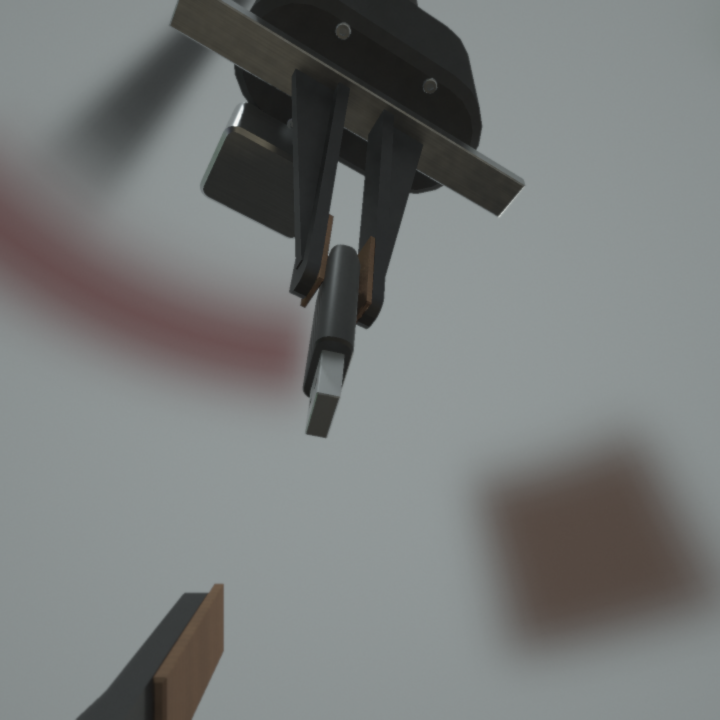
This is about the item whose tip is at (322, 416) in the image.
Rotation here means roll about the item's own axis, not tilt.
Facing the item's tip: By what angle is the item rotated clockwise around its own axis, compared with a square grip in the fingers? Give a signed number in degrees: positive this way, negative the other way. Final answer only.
-16

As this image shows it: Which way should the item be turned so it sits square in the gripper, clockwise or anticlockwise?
Clockwise

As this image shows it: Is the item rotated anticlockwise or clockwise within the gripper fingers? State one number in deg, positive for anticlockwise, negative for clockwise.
16

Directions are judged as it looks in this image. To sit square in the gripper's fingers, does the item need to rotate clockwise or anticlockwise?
Clockwise
